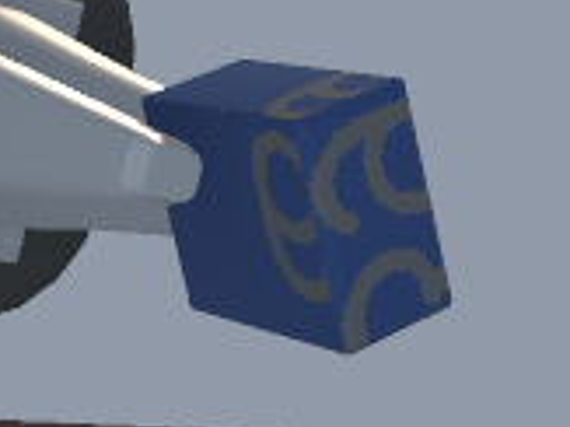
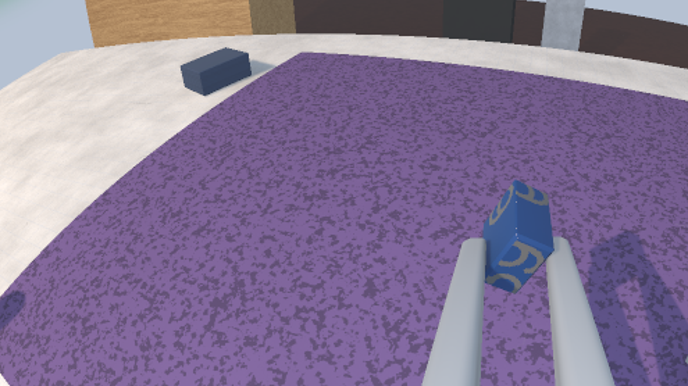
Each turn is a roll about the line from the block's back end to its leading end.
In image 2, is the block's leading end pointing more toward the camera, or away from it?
away
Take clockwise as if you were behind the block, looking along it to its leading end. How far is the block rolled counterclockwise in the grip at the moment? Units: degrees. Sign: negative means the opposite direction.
-30.9
